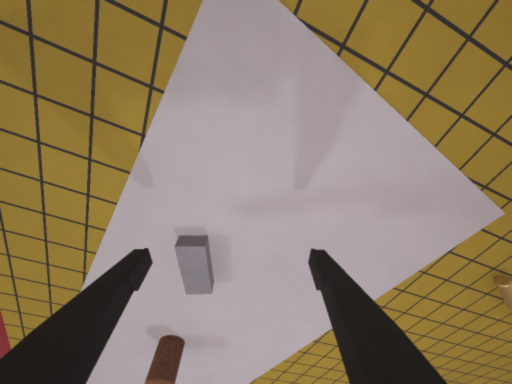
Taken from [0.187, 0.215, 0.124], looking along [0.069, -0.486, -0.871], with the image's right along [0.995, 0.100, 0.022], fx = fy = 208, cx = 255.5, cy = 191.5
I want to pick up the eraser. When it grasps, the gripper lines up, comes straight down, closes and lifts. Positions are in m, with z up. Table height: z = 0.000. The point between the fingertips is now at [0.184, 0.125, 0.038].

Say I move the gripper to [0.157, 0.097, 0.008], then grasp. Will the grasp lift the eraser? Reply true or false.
true
